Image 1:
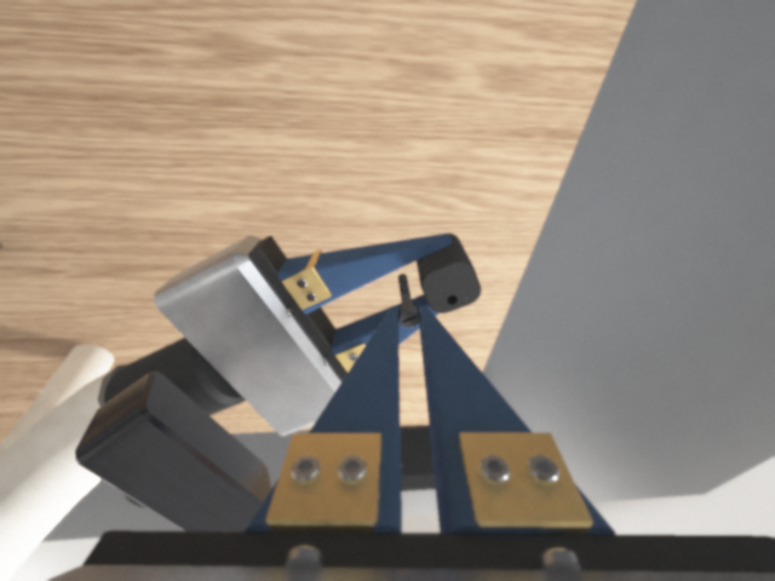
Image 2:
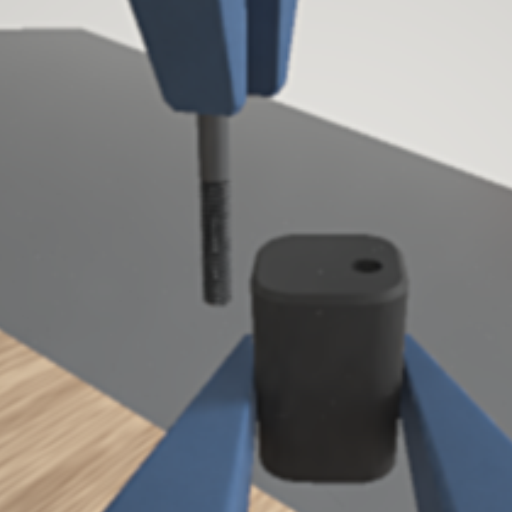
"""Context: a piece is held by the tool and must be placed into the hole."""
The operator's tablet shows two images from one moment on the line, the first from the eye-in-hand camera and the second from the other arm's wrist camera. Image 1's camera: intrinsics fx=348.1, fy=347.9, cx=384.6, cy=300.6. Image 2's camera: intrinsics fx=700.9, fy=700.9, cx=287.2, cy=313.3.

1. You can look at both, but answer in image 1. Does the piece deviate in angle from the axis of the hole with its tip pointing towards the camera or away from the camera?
Towards
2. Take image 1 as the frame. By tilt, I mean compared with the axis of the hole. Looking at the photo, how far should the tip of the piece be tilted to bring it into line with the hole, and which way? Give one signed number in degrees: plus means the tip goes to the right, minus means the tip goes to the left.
2°
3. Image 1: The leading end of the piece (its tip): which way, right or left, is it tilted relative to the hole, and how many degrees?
Left, 2°
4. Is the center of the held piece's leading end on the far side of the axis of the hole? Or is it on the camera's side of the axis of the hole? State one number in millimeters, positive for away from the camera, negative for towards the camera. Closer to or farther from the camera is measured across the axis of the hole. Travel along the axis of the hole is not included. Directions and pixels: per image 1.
-17
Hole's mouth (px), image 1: (452,300)
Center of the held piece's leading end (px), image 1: (402,277)
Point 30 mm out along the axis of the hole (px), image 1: (465,340)
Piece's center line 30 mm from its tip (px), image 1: (409,317)
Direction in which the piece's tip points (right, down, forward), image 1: [-0.03, -0.52, 0.85]
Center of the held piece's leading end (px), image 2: (217,300)
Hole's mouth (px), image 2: (366,265)
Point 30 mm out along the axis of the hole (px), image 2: (374,56)
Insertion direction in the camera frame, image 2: [0.02, 0.88, 0.48]
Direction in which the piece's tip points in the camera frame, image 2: [-0.02, 0.89, 0.46]
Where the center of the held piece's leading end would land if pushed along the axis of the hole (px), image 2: (218,313)
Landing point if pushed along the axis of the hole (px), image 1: (402,275)
